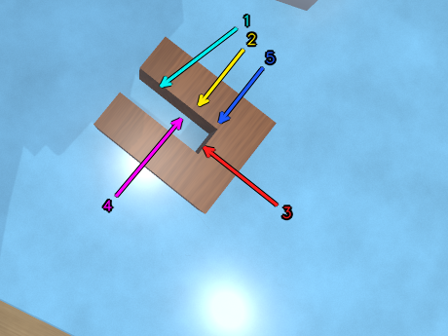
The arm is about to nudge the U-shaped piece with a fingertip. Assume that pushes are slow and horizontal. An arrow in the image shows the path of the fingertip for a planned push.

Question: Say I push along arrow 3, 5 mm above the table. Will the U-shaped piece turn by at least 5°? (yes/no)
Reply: no

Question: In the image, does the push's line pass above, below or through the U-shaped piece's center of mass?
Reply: Through it

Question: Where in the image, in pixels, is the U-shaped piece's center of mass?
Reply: (186, 129)

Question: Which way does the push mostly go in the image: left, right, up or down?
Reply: left
